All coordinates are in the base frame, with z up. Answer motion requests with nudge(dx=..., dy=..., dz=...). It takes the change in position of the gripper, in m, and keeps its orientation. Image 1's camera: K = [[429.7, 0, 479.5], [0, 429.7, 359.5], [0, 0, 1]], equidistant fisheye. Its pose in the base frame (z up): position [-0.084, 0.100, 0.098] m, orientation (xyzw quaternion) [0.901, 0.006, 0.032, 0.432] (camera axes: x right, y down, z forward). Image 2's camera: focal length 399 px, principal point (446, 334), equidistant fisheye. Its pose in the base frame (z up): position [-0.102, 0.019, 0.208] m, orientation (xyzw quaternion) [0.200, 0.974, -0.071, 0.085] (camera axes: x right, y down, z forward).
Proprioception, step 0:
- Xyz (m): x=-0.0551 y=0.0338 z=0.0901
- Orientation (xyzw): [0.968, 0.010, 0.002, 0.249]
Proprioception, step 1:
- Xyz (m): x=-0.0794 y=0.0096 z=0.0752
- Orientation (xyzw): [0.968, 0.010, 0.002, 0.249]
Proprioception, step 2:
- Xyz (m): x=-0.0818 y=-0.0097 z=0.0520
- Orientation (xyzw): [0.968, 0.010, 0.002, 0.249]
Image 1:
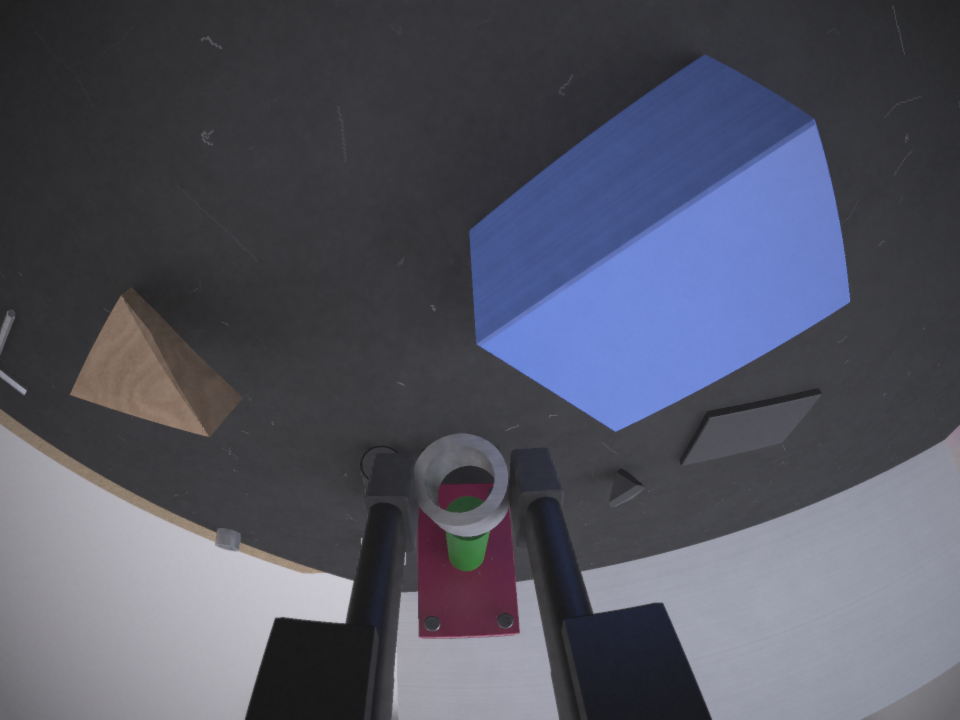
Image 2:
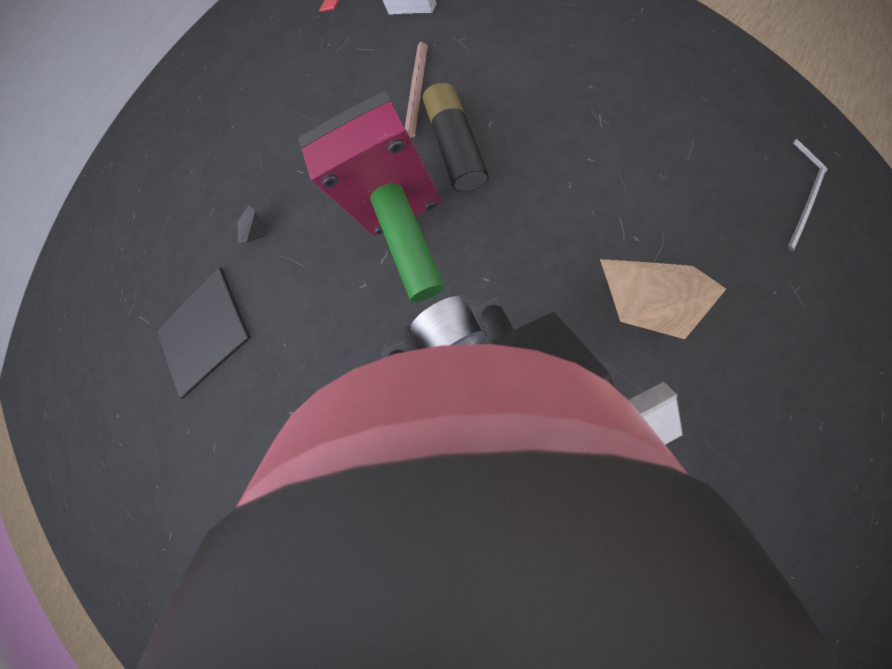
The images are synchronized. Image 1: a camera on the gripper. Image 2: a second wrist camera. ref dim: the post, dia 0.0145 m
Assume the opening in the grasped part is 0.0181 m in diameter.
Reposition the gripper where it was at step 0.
nudge(dx=0.0267, dy=0.0435, dz=0.0381)
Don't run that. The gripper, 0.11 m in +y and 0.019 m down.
nudge(dx=0.0000, dy=0.1100, dz=-0.0190)
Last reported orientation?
[0.968, 0.010, 0.002, 0.249]
